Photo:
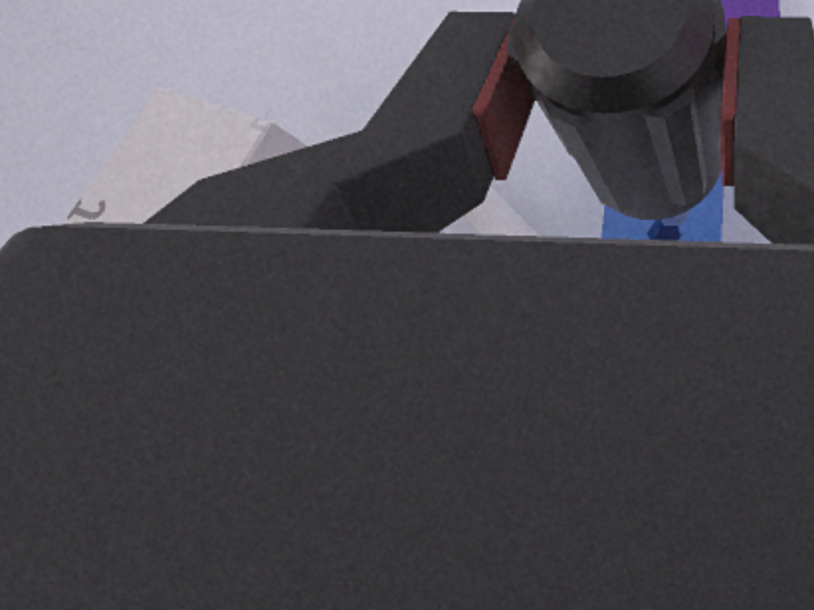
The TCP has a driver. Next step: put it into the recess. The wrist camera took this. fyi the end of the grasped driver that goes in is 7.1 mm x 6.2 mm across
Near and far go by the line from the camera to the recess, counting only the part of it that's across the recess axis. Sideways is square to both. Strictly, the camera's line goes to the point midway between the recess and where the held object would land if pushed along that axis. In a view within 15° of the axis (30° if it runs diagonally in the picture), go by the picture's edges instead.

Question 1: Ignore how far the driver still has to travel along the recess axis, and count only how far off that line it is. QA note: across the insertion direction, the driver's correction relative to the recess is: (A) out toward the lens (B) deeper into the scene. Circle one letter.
A
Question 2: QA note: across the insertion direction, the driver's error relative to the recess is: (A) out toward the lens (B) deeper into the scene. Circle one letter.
B
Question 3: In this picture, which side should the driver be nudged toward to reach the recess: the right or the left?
It should be nudged toward the left.
